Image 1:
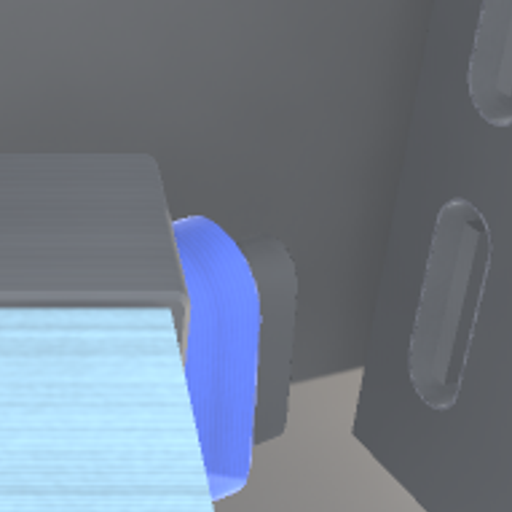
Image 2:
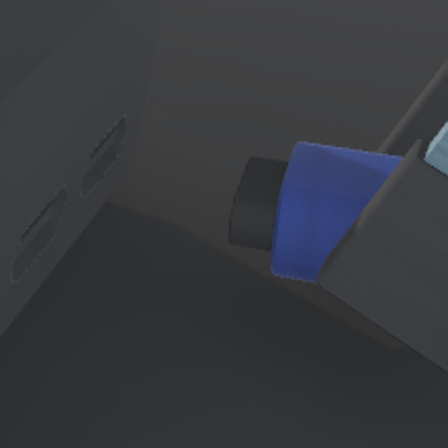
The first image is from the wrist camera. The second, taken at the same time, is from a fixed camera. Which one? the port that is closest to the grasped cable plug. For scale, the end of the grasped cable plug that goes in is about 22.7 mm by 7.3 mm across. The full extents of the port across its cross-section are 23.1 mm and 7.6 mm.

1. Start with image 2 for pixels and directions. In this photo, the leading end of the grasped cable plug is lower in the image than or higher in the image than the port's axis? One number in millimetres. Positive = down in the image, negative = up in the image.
0.5

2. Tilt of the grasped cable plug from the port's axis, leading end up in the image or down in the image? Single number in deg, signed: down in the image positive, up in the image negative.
7

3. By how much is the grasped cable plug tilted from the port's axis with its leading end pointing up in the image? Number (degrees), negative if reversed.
-7

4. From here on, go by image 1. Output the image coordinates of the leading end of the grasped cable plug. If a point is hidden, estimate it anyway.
(270, 337)

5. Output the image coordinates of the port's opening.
(447, 307)

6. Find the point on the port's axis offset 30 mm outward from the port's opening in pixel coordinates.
(181, 367)

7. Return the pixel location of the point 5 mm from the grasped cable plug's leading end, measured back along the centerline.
(226, 353)

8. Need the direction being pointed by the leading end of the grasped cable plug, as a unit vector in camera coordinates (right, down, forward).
[0.90, -0.30, 0.33]

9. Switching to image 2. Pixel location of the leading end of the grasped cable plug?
(239, 198)

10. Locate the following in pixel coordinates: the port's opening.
(104, 155)

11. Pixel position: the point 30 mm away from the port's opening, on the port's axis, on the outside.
(308, 214)

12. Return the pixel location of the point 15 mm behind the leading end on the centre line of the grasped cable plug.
(349, 216)

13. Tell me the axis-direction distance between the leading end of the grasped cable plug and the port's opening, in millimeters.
20.5 mm

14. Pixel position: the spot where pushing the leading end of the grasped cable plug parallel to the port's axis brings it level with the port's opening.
(102, 158)

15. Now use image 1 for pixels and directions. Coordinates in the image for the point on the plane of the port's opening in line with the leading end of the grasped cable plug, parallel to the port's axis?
(448, 298)
